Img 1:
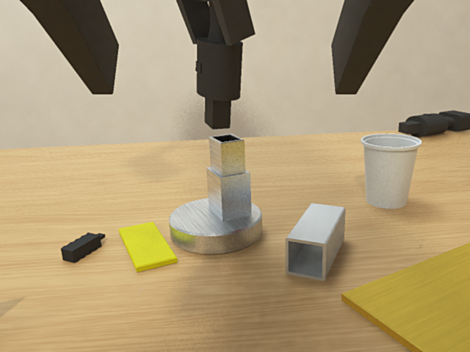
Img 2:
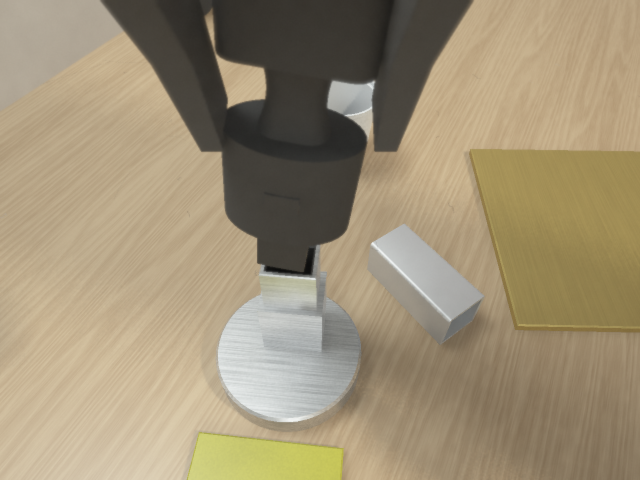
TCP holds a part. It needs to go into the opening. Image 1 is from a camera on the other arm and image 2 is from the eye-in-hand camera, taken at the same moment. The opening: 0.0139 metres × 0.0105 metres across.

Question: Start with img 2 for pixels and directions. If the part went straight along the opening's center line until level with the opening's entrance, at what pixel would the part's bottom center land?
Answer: (285, 270)
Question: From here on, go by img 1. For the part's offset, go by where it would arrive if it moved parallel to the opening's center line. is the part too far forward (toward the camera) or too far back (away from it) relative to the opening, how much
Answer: too far forward, 1 mm
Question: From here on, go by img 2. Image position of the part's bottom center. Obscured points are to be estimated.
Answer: (283, 255)
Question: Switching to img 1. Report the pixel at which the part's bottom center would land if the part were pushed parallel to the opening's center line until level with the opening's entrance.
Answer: (217, 138)
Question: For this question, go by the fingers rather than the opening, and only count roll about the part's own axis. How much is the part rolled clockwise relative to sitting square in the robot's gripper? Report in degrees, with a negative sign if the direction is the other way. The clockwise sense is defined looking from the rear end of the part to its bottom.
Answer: 8
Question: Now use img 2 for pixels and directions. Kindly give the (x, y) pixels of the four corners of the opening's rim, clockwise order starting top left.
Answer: (271, 243), (314, 246), (310, 273), (265, 270)
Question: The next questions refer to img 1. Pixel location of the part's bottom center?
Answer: (217, 125)
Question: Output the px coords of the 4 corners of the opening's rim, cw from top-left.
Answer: (213, 136), (229, 134), (239, 139), (222, 142)
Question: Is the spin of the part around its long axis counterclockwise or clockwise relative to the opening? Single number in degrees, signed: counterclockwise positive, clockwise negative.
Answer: -3
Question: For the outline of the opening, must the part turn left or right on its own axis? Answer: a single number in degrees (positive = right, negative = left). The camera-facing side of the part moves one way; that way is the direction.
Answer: 3
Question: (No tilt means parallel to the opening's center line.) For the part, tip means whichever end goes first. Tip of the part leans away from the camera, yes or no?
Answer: Yes
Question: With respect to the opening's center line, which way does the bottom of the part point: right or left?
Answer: Left
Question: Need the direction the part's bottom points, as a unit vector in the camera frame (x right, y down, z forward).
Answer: [-0.05, 0.92, 0.39]
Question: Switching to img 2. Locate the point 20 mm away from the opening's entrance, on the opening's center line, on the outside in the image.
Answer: (286, 215)
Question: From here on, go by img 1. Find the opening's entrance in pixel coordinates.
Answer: (226, 138)
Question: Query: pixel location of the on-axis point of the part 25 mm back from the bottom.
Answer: (218, 80)
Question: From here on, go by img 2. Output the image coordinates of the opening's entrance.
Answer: (290, 258)
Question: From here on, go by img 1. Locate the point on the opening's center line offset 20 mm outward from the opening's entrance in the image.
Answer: (224, 102)
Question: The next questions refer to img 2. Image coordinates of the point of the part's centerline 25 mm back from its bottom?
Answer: (288, 194)
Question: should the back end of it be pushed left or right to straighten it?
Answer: left
